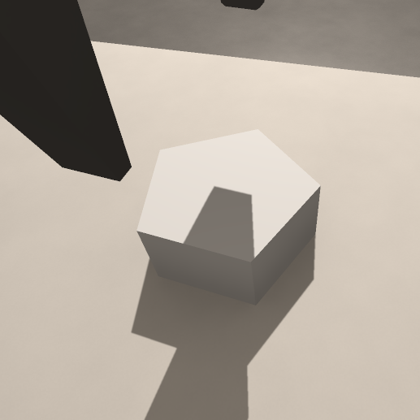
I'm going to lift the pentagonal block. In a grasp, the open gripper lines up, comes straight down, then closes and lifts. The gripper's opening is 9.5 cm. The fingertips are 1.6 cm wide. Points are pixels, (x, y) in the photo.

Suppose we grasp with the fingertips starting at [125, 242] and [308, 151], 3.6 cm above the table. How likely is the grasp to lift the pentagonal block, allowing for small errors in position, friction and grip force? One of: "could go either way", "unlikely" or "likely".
could go either way
